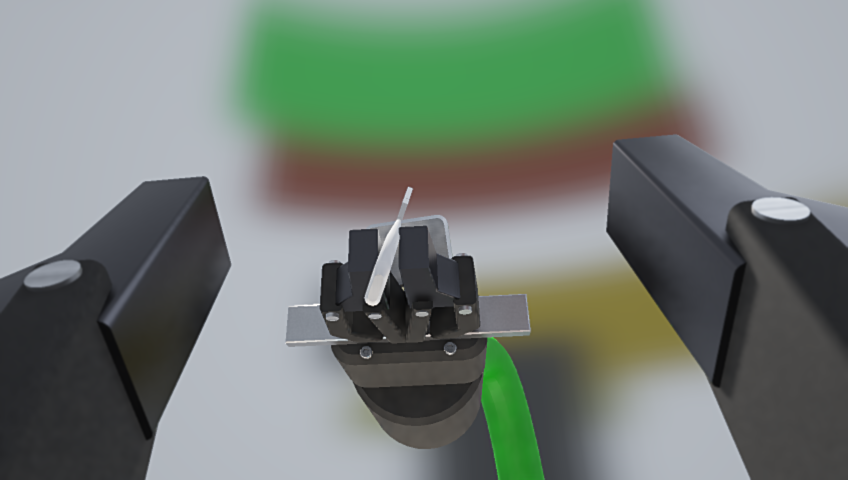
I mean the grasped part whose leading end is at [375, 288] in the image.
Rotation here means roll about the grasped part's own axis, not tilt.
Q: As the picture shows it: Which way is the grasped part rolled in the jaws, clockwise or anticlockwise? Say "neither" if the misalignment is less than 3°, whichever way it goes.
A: Clockwise
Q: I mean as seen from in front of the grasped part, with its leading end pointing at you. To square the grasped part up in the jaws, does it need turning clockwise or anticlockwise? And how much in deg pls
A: Anticlockwise, 23°
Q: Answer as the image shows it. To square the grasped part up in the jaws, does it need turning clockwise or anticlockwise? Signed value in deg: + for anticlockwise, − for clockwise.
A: +23
